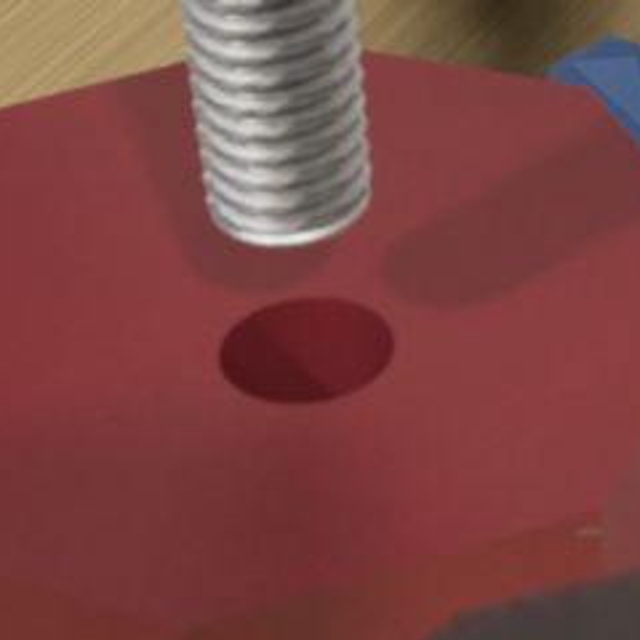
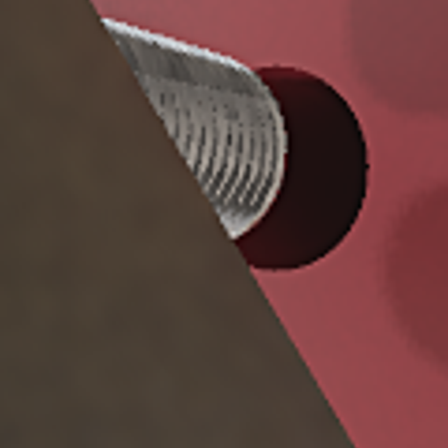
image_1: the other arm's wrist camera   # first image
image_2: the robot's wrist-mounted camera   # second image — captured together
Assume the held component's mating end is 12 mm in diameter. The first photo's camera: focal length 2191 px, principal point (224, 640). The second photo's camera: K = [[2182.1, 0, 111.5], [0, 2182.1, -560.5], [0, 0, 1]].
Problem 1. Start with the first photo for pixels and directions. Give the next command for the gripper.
It's lined up and straight, so push it straight in.
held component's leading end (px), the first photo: (290, 204)
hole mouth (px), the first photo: (306, 349)
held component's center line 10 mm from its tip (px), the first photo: (276, 79)
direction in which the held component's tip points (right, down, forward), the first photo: [0.12, 0.71, 0.69]
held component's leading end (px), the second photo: (203, 150)
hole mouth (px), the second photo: (275, 167)
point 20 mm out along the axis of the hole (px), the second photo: (158, 141)
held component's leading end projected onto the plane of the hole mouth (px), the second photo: (275, 166)
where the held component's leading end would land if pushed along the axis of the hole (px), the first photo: (306, 348)
